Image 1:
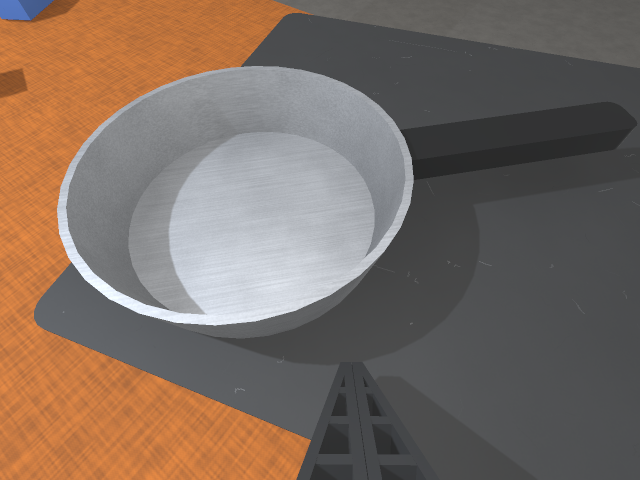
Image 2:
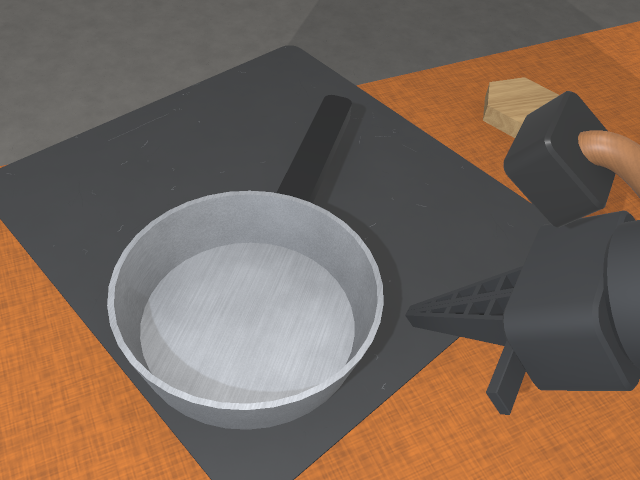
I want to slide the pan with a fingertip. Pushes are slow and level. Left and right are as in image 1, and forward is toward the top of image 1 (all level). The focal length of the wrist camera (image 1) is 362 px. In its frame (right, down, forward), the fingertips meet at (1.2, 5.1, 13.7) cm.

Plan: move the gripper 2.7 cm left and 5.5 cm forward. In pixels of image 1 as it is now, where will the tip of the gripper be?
(288, 251)

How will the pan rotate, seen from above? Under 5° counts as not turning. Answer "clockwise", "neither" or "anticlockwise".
neither
